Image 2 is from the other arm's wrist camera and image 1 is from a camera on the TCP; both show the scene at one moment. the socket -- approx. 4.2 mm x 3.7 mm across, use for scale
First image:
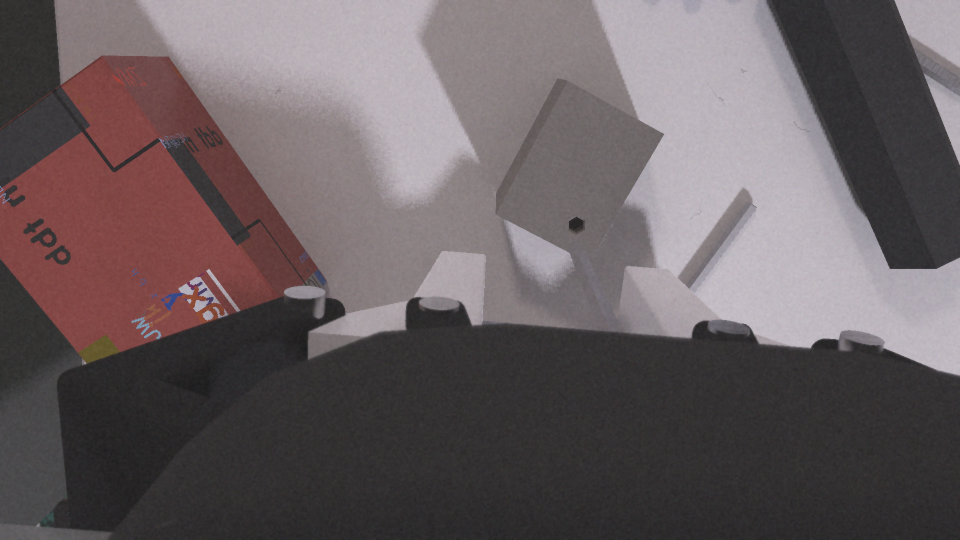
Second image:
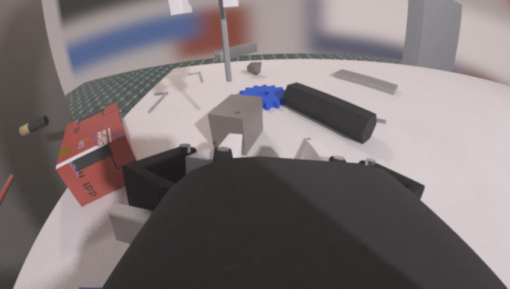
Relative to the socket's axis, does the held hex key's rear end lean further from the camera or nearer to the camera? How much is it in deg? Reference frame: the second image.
0°
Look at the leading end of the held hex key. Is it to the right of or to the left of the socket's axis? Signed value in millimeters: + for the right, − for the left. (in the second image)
-3
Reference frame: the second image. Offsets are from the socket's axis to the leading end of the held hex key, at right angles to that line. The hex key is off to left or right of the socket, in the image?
Left
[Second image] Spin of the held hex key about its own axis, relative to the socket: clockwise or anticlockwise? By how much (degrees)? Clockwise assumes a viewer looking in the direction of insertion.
Anticlockwise, 23°
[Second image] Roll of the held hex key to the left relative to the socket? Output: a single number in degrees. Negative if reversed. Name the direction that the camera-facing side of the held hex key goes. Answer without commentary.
-23
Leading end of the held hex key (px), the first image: (575, 247)
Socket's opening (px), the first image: (576, 224)
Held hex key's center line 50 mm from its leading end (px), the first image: (607, 324)
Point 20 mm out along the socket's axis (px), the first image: (585, 243)
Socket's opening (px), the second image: (236, 112)
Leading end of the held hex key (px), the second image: (229, 81)
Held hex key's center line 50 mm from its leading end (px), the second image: (221, 4)
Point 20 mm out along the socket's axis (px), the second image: (233, 85)
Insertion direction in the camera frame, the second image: [0.06, 0.82, 0.56]
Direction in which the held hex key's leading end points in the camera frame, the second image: [0.06, 0.82, 0.56]
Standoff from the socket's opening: 23 mm
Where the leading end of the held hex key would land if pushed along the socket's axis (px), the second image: (232, 112)
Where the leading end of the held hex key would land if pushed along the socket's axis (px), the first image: (566, 225)
